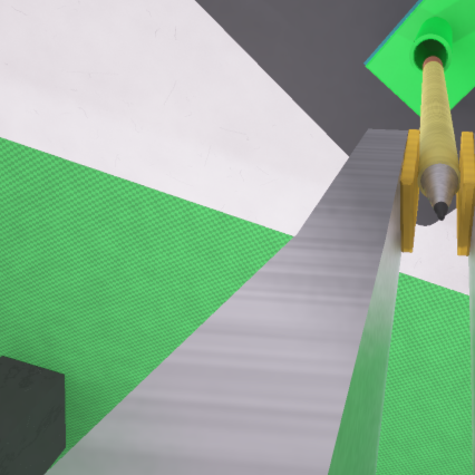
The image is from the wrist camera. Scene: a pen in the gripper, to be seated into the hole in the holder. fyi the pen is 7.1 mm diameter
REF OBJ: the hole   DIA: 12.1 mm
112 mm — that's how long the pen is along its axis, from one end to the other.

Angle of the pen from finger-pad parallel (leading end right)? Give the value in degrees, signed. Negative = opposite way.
-2
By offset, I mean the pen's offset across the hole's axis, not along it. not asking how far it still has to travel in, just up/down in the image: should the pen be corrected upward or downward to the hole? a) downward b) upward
b
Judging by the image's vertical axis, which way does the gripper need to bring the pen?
Up
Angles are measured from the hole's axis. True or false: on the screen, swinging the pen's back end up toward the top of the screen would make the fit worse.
True
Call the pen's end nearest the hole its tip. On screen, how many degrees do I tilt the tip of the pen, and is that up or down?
2°, up
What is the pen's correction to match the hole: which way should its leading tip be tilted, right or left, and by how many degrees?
Right, 3 degrees
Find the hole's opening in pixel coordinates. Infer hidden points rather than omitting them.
(430, 56)
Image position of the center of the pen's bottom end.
(432, 65)
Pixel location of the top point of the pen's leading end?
(432, 58)
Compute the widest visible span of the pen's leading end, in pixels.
14 px
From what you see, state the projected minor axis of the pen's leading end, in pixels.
14 px
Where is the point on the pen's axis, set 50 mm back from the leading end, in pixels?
(434, 100)
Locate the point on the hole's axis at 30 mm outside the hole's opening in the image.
(426, 75)
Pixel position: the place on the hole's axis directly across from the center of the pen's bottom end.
(430, 56)
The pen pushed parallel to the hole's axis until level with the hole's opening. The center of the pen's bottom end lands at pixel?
(432, 65)
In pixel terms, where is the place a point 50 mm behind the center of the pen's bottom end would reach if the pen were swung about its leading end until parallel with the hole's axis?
(425, 105)
